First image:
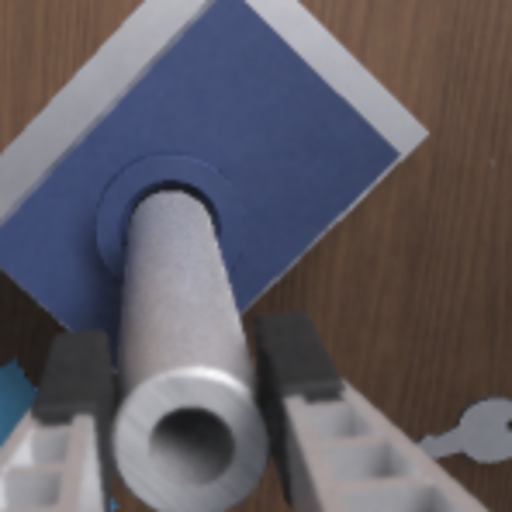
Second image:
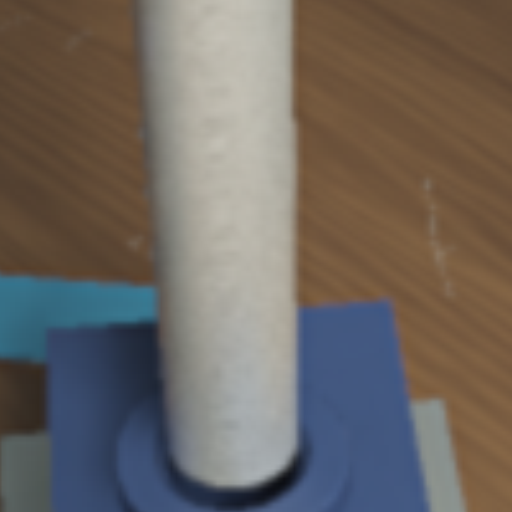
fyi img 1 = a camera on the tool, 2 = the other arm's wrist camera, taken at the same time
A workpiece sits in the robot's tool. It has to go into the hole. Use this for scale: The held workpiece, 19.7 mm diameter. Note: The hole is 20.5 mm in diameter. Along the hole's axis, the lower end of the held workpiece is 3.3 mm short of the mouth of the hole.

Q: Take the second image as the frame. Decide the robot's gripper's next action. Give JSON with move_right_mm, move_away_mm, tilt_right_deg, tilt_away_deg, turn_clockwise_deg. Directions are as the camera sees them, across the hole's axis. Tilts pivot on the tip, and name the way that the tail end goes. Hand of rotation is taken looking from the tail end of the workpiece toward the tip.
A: {"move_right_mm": -0.2, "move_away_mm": 0.2, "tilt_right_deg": 0, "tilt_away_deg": 0, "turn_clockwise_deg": 0}
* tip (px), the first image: (170,232)
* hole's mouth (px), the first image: (170,230)
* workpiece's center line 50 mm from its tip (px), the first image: (176,290)
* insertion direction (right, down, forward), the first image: [0.03, -0.21, 0.98]
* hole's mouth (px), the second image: (232,450)
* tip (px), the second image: (232,437)
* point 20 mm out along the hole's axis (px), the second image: (227,360)
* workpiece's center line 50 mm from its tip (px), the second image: (220,189)
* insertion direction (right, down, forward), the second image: [0.05, 0.65, 0.76]
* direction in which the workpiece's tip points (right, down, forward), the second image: [0.05, 0.65, 0.76]
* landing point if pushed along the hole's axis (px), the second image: (233,451)
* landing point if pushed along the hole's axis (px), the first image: (170,229)
